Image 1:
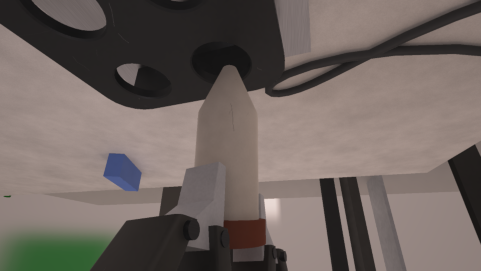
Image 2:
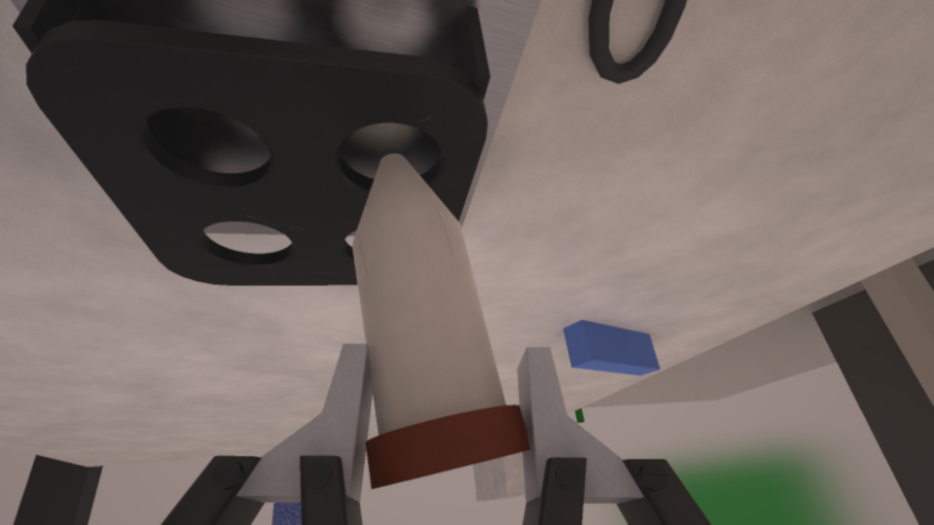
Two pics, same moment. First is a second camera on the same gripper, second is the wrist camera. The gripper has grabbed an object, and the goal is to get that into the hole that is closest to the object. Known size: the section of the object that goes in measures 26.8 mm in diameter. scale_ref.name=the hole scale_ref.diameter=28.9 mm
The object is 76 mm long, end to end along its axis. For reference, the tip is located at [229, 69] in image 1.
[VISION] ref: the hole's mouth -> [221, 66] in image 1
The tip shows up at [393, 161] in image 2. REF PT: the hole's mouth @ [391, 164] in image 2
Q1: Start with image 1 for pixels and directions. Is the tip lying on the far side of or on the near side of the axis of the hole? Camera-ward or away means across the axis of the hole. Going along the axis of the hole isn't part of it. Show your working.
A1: Image 1: tip at [229, 69], hole at [221, 66]
Image 2: tip at [393, 161], hole at [391, 164]
Let g be the gap along the axis, d the offset away from image 1's camera, and s the offset to the right in image 1
s ≈ 4.2 mm
In image 1 it looks 1.1 mm out along the axis: 0.74 g + 0.67 d - 0.02 s = 1.1
In image 2 it looks 0.4 mm across the axis (right is positive): 0.89 d + 0.45 s = 0.4
Solving: g = 3.1 mm, d = -1.7 mm
Final answer: near side
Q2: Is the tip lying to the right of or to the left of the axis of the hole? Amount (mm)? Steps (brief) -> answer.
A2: Tip at [229, 69], hole at [221, 66]
Gap along the axis ≈ 3.1 mm
Pushed straight in, it lands at [229, 64]
Its miss has a component of 8.5 px right
Scale that way ≈ 2.04 px/mm
Offset = 8.5 / 2.04 = 4.2 mm
Final answer: right, 4.2 mm
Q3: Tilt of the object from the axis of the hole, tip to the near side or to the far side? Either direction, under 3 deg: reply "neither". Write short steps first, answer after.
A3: If it were straight, the object would be seen about 49° from end-on
It's seen about 57° from end-on
Its back end leans 57 - 49 = 8° to the far side, so its tip points to the near side
Final answer: near side
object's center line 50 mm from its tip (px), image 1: [226, 173]
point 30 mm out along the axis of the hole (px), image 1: [218, 119]
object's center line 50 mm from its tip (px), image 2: [428, 341]
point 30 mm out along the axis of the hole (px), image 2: [394, 257]
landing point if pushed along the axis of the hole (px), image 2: [392, 153]
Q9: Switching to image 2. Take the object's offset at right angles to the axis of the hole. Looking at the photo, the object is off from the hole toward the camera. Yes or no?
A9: Yes
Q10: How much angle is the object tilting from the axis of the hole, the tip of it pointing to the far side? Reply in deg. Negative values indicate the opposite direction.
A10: -4
